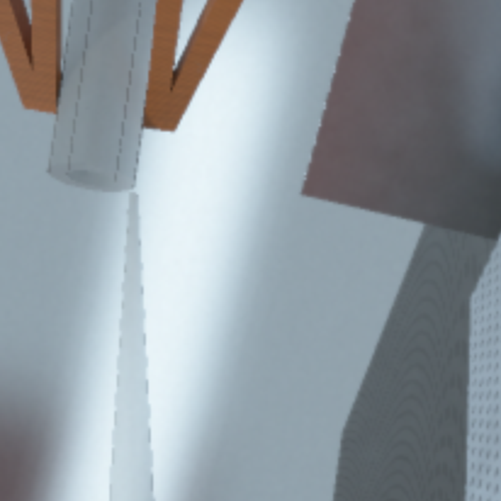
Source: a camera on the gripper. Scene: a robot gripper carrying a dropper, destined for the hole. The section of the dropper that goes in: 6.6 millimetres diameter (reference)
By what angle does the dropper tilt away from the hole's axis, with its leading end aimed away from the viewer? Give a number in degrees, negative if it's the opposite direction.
14

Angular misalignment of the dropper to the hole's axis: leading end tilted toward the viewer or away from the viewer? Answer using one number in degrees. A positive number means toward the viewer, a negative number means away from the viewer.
-14

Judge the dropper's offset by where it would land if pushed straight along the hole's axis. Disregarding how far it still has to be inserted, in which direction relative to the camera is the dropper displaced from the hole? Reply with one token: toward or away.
away

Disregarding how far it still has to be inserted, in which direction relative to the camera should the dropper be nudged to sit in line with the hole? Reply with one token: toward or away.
toward

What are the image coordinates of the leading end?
(133, 194)

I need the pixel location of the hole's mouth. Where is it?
(91, 178)

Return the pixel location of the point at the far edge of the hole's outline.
(90, 185)

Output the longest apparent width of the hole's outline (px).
49 px

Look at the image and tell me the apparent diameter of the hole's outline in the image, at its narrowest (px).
13 px

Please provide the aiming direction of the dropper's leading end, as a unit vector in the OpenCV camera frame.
[0.01, -0.98, 0.21]

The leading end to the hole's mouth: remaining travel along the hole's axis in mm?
0.3 mm

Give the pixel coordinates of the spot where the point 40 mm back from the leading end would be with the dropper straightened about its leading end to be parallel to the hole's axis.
(95, 464)

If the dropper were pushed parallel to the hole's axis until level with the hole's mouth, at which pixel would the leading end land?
(134, 192)
